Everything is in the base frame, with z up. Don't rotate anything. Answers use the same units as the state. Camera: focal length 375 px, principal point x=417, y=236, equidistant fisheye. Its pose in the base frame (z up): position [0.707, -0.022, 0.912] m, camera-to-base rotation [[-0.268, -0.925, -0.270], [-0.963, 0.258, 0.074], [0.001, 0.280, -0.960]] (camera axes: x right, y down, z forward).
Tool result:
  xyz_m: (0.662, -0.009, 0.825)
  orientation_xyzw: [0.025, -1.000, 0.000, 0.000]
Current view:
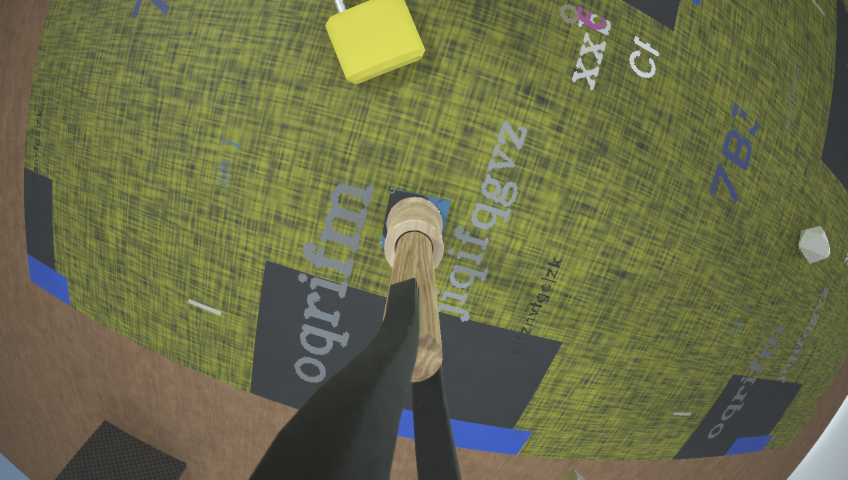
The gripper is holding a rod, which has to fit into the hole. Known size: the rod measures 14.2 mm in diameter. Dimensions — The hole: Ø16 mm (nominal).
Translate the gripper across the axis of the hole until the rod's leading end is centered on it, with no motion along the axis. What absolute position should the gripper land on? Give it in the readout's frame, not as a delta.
(0.661, -0.009, 0.825)

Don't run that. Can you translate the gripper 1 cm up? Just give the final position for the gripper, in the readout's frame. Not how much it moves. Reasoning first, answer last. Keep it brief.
Now at (0.662, -0.009, 0.825)
Move by (0.000, 0.000, 0.010)
x: 0.662 + 0.000 = 0.662
y: -0.009 + 0.000 = -0.009
z: 0.825 + 0.010 = 0.835
Answer: (0.662, -0.009, 0.835)
